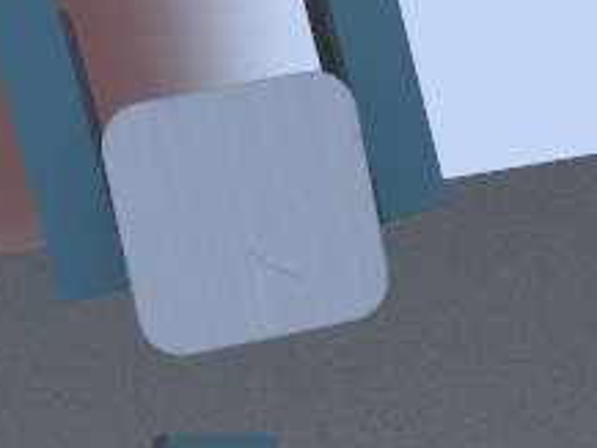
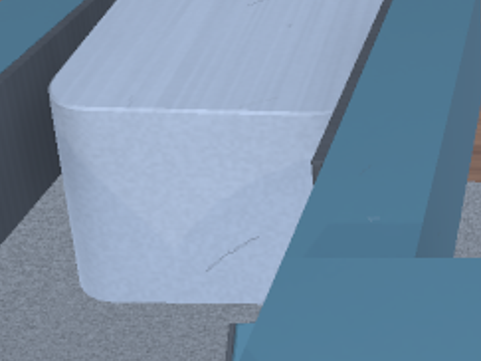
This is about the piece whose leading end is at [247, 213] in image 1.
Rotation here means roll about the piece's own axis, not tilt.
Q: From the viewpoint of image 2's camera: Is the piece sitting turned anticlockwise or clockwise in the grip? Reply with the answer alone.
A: Anticlockwise

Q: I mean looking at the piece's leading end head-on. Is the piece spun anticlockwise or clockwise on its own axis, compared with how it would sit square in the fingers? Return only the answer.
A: Clockwise

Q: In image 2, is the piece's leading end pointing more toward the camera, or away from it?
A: Away

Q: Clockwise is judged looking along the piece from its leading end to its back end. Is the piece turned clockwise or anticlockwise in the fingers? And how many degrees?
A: Clockwise, 3°
